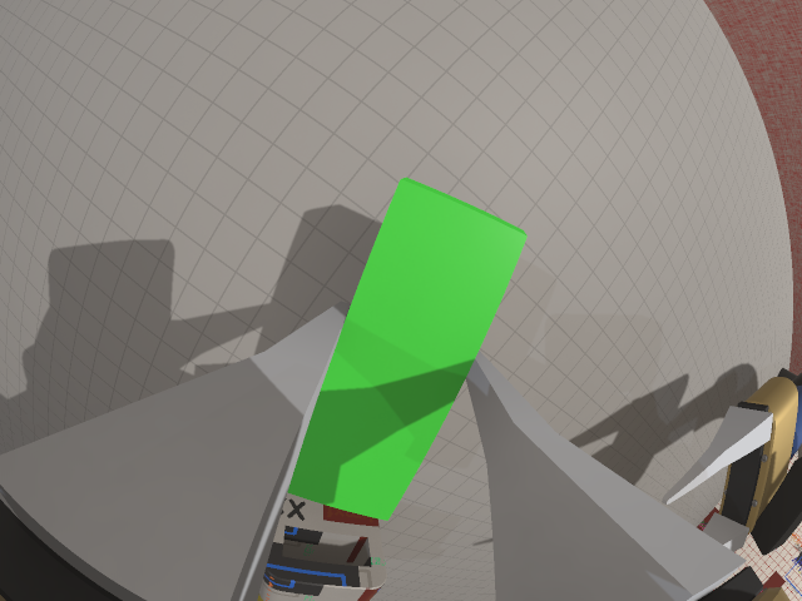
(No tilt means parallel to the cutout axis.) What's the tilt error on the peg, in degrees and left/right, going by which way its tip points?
2° left
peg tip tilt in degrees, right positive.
-2
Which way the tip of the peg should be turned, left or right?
It should be turned to the right.
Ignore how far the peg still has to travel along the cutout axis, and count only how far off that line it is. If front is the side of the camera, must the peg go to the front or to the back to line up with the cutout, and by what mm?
To the back, 3 mm.
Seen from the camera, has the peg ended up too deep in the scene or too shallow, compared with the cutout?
Too shallow
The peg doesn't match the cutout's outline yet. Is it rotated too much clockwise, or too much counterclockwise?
It's rotated too much clockwise.
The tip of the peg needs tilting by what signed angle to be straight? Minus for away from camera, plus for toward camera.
-5°
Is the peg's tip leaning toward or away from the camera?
It's leaning toward the camera.
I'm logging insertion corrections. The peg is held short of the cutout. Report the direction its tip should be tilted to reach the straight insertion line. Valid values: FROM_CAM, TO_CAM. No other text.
FROM_CAM
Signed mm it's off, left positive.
4 mm
